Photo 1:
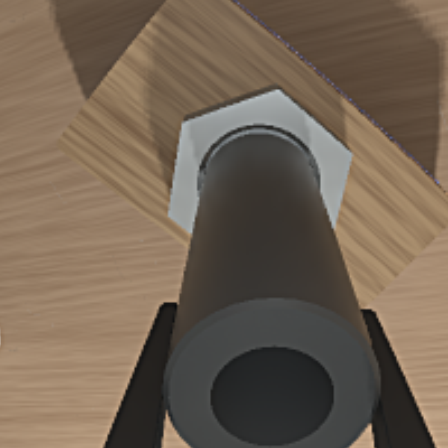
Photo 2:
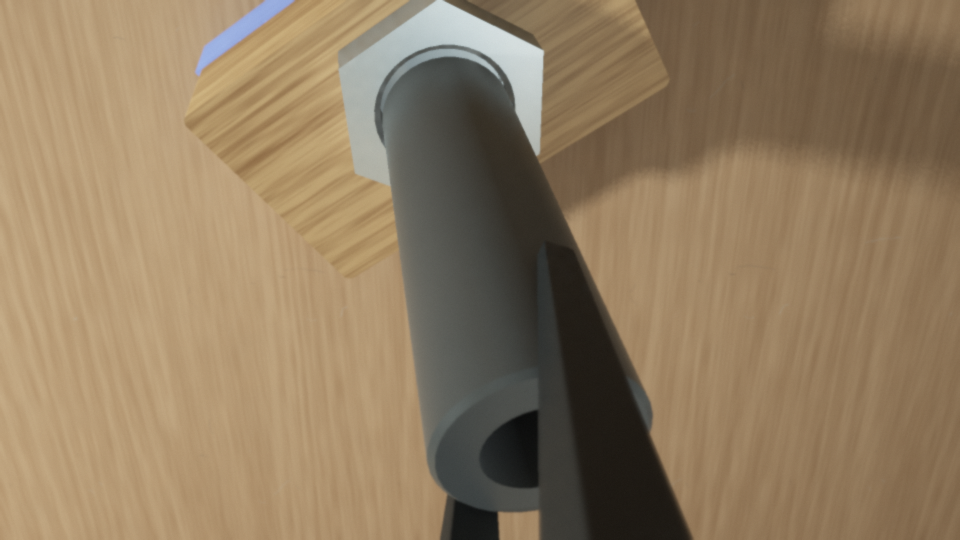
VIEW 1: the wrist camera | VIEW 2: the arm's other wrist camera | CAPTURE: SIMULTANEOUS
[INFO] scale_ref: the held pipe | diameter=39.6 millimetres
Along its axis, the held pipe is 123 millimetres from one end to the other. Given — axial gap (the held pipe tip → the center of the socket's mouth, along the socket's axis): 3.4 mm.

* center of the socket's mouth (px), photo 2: (445, 114)
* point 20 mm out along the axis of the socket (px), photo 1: (260, 203)
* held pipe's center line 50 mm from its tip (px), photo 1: (262, 242)
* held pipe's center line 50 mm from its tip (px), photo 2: (473, 210)
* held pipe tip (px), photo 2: (447, 119)
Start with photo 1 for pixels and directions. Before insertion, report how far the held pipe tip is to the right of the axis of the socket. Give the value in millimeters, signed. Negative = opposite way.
0
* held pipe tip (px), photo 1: (259, 187)
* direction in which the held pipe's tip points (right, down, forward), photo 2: [-0.17, -0.62, 0.76]
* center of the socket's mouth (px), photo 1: (259, 185)
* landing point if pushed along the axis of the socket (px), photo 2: (445, 114)
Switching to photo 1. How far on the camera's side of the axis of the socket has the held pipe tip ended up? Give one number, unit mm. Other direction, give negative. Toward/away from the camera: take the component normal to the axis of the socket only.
0
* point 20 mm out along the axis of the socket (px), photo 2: (455, 145)
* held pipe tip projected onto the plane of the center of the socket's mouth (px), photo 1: (259, 185)
